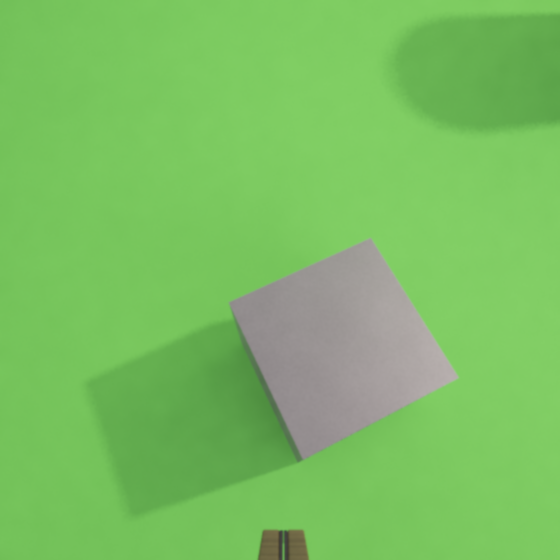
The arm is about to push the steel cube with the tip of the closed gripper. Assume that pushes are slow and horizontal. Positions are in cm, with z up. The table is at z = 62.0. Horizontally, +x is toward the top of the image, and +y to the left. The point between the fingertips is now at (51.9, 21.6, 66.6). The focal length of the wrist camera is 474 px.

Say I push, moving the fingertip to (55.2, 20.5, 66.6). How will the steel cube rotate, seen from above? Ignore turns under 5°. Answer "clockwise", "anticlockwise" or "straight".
straight
